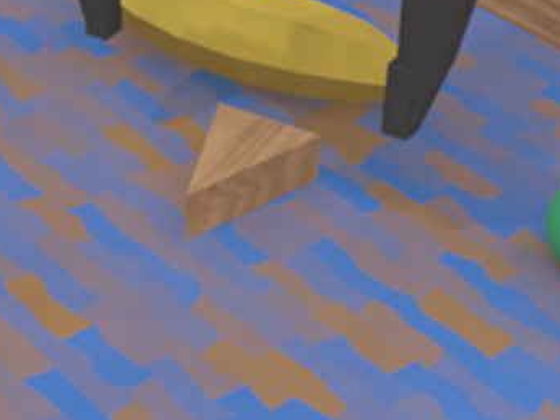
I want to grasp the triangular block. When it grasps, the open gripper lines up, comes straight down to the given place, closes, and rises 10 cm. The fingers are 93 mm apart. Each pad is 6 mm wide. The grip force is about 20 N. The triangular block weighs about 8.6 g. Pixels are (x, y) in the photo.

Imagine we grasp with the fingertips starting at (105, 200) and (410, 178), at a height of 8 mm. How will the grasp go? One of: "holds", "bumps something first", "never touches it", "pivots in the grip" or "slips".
holds
